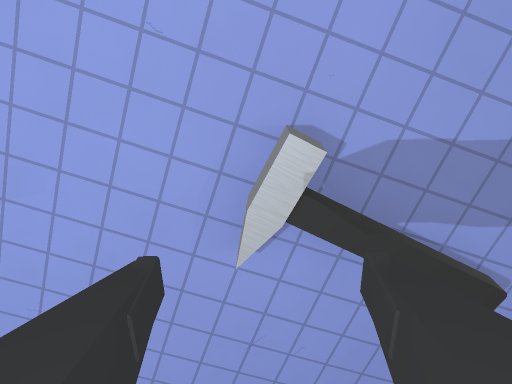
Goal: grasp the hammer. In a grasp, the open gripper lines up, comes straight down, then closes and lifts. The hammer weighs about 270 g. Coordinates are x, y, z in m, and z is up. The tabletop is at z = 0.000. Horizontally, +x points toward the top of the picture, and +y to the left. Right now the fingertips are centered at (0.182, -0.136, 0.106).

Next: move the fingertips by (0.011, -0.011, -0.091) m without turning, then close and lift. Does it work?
Yes.

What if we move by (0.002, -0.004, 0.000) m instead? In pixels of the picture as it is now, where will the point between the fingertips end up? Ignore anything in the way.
(276, 268)

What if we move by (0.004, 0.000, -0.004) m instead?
(261, 255)
